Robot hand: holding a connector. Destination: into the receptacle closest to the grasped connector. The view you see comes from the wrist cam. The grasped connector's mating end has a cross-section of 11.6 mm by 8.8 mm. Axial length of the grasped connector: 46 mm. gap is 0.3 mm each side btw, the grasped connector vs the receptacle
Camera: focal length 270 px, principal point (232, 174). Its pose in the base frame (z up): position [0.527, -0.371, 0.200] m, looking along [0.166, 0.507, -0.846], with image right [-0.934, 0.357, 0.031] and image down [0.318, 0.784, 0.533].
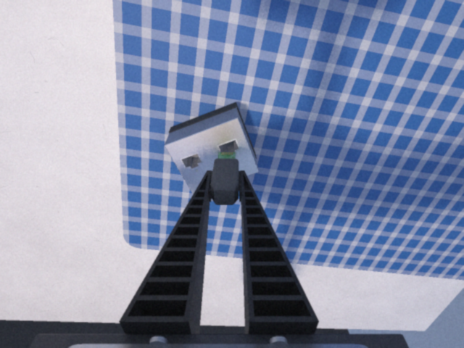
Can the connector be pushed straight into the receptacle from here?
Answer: No. Tilt the connector's rear end 3 degrees to the right, pivoting on its tip. Turn it 21 degrees anticlockwise, as seen from its rear end. Shift the connector 1.2 mm to the right and 5.2 mm toward the viewer. Then push it straight in.

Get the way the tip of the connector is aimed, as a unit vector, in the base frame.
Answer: [-0.06, 0.00, -1.00]

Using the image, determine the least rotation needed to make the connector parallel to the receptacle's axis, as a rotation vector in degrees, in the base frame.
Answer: [0, -3, 0]

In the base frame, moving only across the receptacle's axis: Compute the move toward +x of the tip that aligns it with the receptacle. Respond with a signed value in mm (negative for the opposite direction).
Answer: -2.9

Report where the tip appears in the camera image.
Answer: (227, 156)

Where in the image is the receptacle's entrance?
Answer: (228, 147)

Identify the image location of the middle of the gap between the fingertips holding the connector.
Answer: (225, 175)

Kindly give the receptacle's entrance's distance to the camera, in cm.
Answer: 18.7 cm

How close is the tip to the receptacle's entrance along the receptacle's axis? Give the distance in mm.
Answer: 3.1 mm

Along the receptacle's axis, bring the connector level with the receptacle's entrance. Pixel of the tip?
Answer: (227, 154)

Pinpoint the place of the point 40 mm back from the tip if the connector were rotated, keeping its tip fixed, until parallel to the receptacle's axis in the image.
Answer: (228, 190)

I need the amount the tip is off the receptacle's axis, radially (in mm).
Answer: 5.3 mm
